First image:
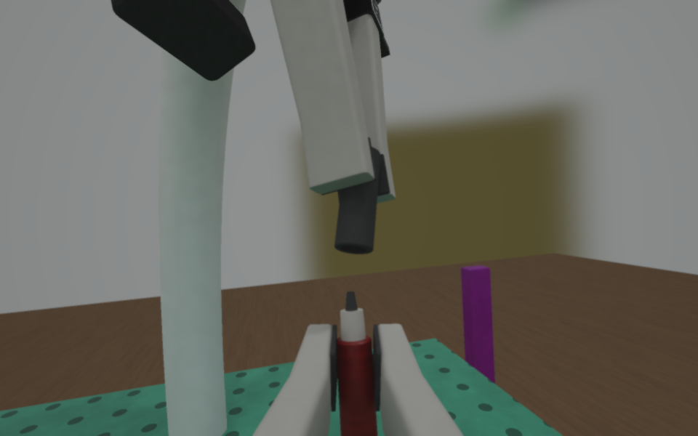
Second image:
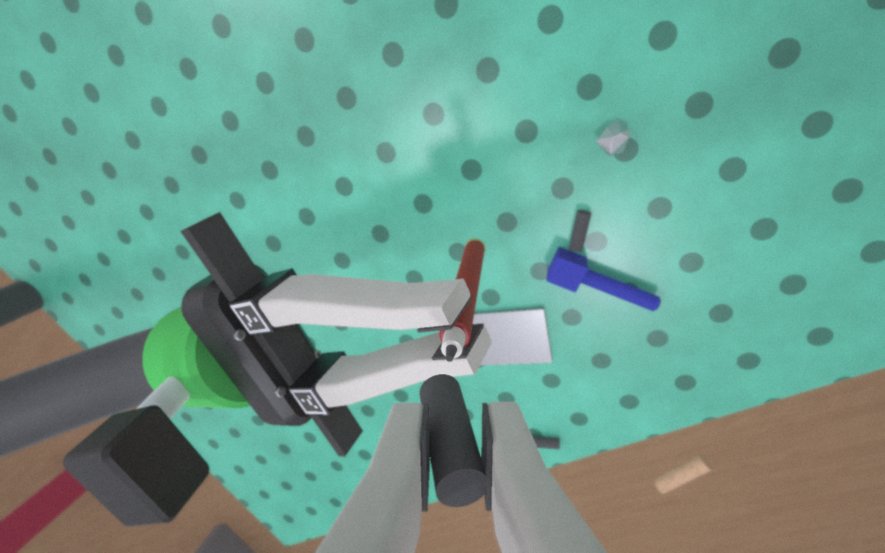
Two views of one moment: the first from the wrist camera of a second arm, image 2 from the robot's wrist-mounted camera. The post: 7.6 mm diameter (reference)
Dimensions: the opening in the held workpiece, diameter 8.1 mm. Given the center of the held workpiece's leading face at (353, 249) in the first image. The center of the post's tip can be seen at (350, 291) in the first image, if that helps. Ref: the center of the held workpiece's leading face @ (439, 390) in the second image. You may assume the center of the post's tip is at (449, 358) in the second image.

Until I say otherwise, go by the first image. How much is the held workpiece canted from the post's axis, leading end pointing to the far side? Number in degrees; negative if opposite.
-15
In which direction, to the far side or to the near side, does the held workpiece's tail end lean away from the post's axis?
Far side
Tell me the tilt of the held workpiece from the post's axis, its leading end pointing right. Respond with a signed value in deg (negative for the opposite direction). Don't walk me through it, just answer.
-9
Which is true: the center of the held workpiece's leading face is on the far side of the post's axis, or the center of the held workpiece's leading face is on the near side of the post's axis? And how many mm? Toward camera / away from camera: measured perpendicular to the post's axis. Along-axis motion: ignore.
2.0 mm to the near side
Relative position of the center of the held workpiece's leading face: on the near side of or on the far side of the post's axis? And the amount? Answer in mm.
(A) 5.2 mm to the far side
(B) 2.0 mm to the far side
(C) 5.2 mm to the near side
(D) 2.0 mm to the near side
D
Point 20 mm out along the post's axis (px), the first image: (346, 226)
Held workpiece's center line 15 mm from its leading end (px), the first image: (358, 203)
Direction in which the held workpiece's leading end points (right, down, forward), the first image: [-0.09, 0.93, -0.35]
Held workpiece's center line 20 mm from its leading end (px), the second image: (451, 443)
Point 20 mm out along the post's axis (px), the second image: (439, 400)
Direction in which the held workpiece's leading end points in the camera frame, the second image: [-0.17, -0.42, 0.89]
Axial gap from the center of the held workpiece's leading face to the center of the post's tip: 12.8 mm
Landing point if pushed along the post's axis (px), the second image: (445, 365)
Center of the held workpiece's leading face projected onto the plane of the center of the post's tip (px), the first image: (356, 292)
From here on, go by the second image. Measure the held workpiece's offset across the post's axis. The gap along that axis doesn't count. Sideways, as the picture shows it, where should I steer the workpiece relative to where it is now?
Further right
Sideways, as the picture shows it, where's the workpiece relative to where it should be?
Too far left
